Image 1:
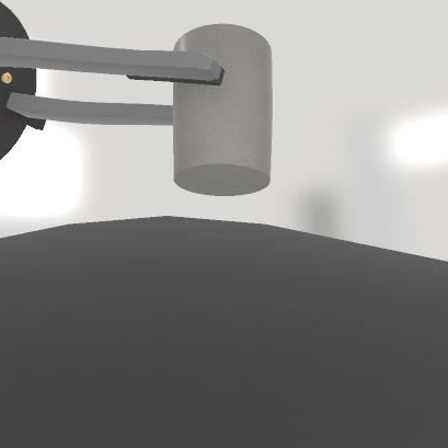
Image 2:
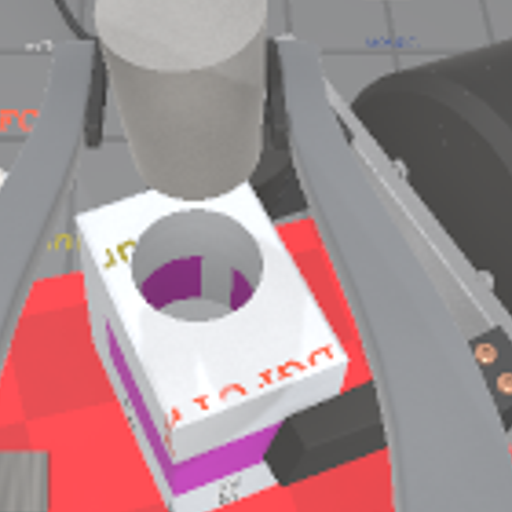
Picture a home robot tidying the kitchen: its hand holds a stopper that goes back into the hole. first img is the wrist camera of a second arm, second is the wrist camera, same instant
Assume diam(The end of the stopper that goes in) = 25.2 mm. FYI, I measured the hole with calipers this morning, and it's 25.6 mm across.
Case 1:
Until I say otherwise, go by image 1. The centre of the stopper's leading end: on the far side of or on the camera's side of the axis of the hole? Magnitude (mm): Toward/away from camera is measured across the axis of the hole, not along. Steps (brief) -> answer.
Image 1: leading end at (221, 181), hole at (192, 300)
Image 2: leading end at (196, 147), hole at (196, 263)
Let g be the gap along the axis, d the offset away from image 1's camera, and s the offset to the right in image 1
s ≈ 6.8 mm
In image 1 it looks 27.6 mm out along the axis: 1.0 g + 0.01 d = 27.6
In image 2 it looks -0.3 mm across the axis (right is positive): -0.91 d - 0.41 s = -0.3
Solving: g = 27.6 mm, d = -2.7 mm
=> Camera's side, 2.7 mm
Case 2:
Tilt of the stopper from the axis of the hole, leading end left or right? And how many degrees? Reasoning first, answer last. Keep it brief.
Leading end at (221, 181)
30 mm back along its center line: (222, 74)
If it were straight, that would be at (219, 70)
The difference has a component of 3.4 px right
At about 3.83 px/mm, that's 3.4 / 3.83 = 0.9 mm
Its back end leans asin(0.9 / 30) = 2° that way, so its leading end points left
=> Left, 2°
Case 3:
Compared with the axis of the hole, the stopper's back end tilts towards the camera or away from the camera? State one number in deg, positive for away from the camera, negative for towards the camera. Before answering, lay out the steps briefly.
If it were straight, the stopper would be seen about 105° from end-on
It's seen about 109° from end-on
Its back end leans 109 - 105 = 4° away from the camera, so its leading end points towards the camera
=> 4
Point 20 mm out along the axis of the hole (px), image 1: (193, 215)
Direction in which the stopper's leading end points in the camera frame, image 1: [-0.05, 0.96, -0.28]
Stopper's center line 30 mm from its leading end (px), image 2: (183, 33)
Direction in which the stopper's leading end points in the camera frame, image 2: [0.08, 0.67, 0.74]
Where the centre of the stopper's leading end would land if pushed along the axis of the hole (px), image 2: (195, 231)
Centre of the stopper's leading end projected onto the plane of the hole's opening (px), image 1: (222, 300)
